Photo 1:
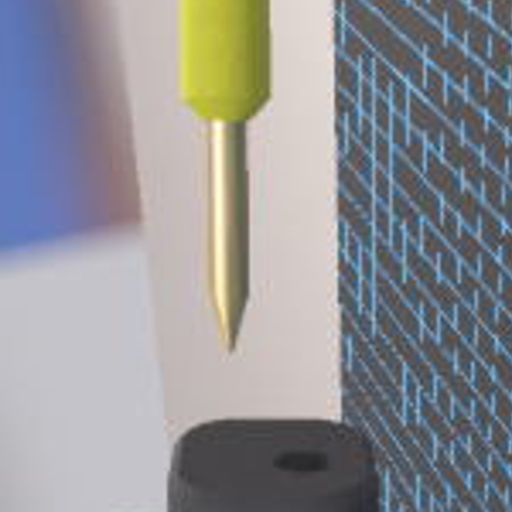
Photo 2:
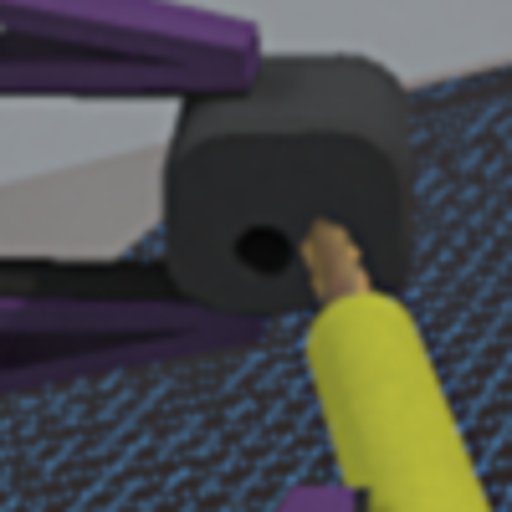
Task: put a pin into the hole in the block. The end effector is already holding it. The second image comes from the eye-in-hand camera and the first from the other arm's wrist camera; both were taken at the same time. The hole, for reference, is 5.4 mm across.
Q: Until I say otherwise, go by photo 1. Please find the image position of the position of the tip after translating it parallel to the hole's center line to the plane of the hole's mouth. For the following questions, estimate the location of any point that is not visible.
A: (231, 441)

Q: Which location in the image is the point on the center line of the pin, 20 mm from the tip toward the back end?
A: (227, 135)

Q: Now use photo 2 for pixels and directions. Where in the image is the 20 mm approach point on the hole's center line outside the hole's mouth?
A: (246, 359)

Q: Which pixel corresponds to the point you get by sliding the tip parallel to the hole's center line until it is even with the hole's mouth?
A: (322, 180)

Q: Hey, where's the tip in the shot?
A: (318, 221)

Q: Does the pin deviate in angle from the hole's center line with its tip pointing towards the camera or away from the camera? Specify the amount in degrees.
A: 2° away

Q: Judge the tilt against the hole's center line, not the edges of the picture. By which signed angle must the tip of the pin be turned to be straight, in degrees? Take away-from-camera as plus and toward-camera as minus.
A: -2°

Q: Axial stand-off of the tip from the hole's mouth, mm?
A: 8.6 mm

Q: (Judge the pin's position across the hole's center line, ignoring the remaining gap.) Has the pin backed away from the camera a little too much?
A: No

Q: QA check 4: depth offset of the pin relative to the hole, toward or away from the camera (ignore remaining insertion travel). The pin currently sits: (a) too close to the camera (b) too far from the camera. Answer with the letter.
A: a

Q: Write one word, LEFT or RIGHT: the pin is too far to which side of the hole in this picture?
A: RIGHT

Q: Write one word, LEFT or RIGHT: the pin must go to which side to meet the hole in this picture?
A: LEFT

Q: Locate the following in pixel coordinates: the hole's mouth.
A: (263, 252)

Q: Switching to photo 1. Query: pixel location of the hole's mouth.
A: (303, 461)

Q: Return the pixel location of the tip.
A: (230, 353)

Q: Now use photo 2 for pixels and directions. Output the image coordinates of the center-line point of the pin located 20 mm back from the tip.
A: (355, 325)

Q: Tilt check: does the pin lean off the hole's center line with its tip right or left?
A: Left

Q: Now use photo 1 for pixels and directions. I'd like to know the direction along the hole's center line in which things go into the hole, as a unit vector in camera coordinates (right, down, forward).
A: [0.00, 0.95, 0.30]

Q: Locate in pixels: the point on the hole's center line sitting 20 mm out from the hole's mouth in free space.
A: (304, 246)

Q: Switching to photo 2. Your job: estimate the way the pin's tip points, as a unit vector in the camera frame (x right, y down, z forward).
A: [-0.15, -0.38, 0.91]
